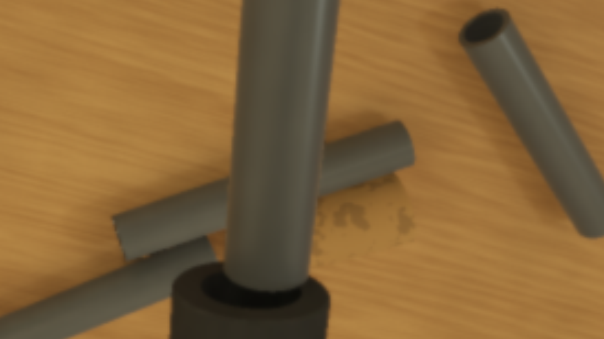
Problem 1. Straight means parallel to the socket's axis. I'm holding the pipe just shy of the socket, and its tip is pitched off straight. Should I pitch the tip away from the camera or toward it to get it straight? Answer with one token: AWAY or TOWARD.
TOWARD
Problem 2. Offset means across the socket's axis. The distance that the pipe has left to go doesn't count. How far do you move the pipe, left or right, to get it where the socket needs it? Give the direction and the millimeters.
2 mm left
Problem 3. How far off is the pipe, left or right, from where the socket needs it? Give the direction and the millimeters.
2 mm right
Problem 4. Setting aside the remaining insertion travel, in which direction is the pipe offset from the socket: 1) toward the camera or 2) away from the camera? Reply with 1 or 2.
2
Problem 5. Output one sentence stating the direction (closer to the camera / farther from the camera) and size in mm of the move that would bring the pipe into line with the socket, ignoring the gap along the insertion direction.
Move it 5 mm closer to the camera.
